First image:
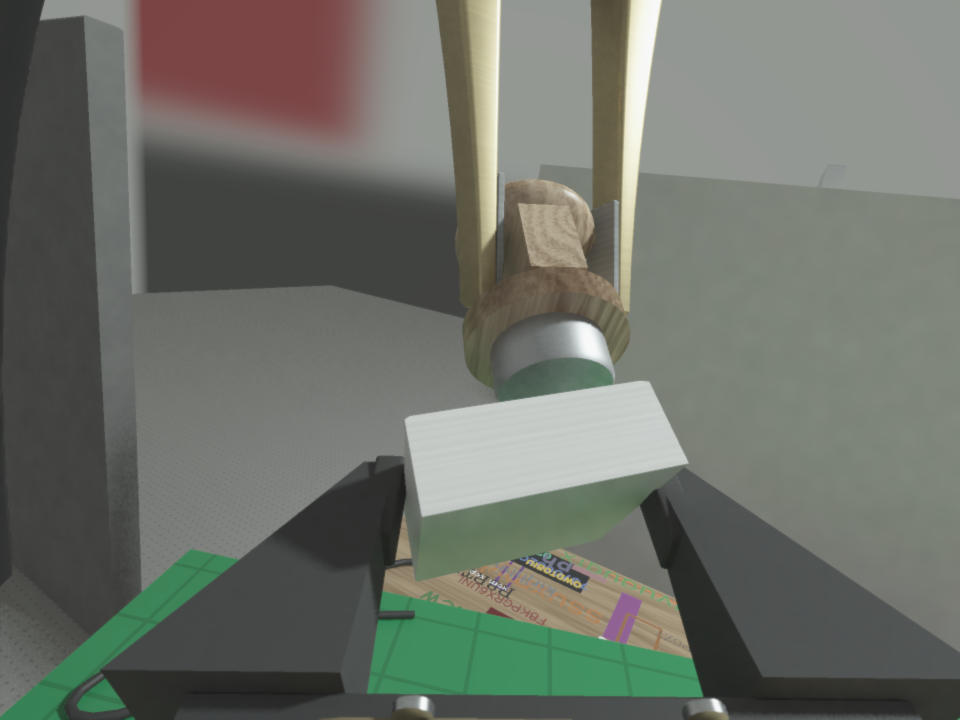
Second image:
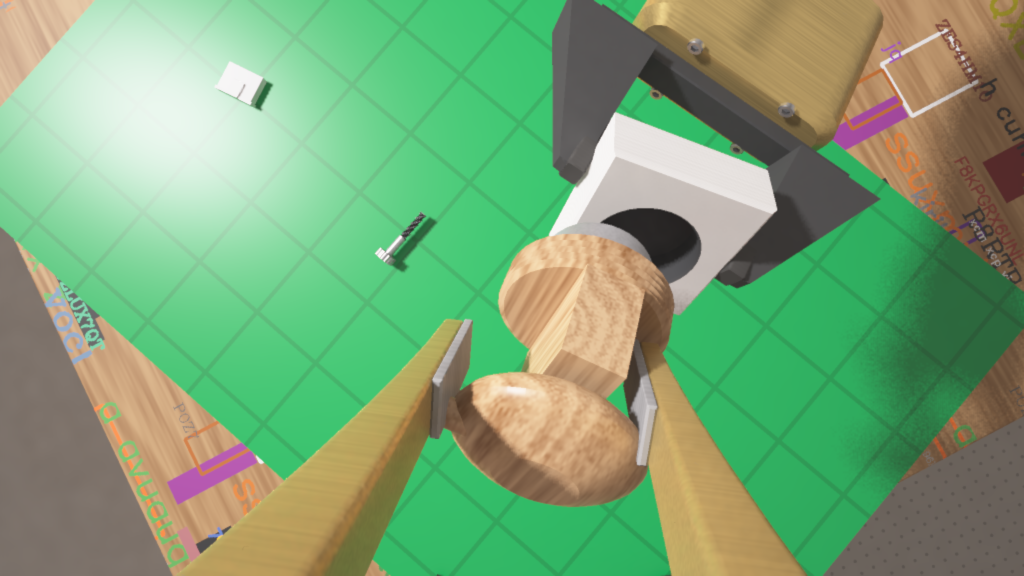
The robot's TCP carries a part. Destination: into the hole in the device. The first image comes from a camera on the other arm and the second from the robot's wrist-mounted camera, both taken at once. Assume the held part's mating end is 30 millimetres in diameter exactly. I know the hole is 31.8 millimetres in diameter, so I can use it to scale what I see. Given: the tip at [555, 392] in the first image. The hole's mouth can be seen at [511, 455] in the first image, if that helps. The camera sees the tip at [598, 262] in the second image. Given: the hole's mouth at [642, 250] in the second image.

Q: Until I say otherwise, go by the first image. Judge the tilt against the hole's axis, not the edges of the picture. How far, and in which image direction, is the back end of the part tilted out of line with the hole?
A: 8° to the right
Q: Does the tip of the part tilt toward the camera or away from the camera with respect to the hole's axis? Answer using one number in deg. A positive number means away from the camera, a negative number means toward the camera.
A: -6
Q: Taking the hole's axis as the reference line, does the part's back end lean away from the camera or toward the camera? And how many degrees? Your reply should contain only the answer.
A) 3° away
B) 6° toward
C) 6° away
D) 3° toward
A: C
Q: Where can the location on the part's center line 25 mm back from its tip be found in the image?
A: [539, 316]
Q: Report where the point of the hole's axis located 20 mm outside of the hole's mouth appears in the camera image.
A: [490, 382]
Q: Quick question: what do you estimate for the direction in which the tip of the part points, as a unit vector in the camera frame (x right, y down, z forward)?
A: [0.09, 0.80, -0.59]
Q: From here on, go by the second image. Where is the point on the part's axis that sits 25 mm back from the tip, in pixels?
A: [577, 332]
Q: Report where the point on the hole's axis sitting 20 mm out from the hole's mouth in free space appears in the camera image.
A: [643, 302]
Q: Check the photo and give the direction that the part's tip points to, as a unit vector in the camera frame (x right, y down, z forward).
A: [0.29, -0.71, 0.64]
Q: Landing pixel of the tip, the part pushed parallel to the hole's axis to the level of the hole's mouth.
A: [600, 229]
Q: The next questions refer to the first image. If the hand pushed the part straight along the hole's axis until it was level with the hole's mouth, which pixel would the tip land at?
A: [573, 440]
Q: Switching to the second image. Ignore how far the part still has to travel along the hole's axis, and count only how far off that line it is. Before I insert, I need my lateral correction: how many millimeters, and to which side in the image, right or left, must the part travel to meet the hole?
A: 12.2 mm, right
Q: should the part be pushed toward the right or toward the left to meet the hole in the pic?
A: toward the right
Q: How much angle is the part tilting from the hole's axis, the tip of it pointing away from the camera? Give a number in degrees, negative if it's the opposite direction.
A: 1
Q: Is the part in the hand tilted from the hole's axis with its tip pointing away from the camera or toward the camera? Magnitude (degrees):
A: 1° away
